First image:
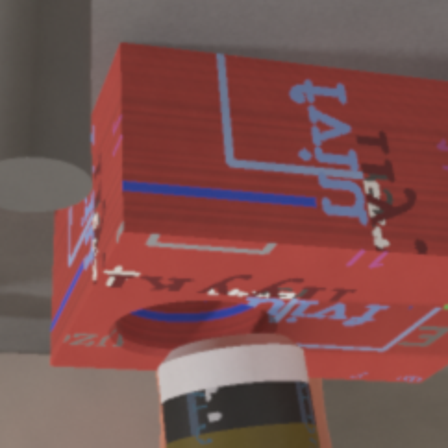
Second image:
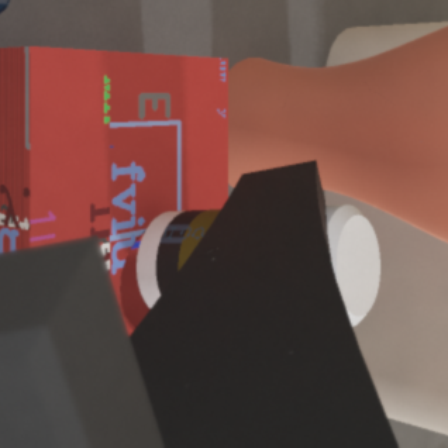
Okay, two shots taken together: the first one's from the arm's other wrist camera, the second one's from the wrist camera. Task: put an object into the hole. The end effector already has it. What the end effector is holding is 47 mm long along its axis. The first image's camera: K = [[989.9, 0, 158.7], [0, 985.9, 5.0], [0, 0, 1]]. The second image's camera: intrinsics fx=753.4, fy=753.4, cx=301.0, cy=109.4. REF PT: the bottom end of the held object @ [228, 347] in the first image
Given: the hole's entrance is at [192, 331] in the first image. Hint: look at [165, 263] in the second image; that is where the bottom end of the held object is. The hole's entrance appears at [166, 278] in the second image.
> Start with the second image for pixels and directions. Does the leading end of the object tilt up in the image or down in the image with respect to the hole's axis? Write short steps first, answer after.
Leading end at [165, 263]
30 mm back along its center line: [281, 264]
If it were straight, that would be at [272, 284]
The difference has a component of 21.2 px up in the image
At about 5.15 px/mm, that's 21.2 / 5.15 = 4.1 mm
Its tail end leans asin(4.1 / 30) = 8° that way, so its leading end points down in the image
Answer: Down
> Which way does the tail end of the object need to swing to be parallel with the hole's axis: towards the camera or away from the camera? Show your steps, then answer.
Leading end at [165, 263]
30 mm back along its center line: [281, 264]
If it were straight, that would be at [272, 284]
The difference has a component of 6.1 px away from the camera
At about 3.01 px/mm, that's 6.1 / 3.01 = 2.0 mm
Its tail end leans asin(2.0 / 30) = 4° that way, so its leading end points towards the camera
Answer: Towards
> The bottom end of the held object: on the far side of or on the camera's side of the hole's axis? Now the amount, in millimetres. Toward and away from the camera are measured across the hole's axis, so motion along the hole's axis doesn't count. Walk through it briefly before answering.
The second image: leading end at [165, 263], hole at [166, 278]
The first image: leading end at [228, 347], hole at [192, 331]
Let g be the gap along the axis, d the offset away from the second image's camera, and s the offset downward in the second image
s ≈ -3.2 mm
In the second image it looks -0.9 mm out along the axis: 0.71 g + 0.7 d + 0.01 s = -0.9
In the first image it looks 2.7 mm out along the axis: 0.95 g + 0.26 d - 0.19 s = 2.7
Solving: g = 3.5 mm, d = -4.8 mm
Answer: Camera's side, 4.8 mm
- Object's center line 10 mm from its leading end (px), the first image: [238, 415]
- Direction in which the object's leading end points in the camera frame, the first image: [-0.11, -0.86, 0.49]
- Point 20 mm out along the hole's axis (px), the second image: [232, 292]
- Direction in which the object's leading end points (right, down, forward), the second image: [-0.86, 0.09, 0.50]
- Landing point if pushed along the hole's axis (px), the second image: [154, 261]
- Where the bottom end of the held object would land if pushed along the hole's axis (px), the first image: [226, 325]
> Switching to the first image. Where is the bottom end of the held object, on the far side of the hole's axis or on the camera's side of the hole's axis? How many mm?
Camera's side, 1.9 mm
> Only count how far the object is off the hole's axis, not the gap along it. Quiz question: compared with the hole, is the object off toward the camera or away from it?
Toward it
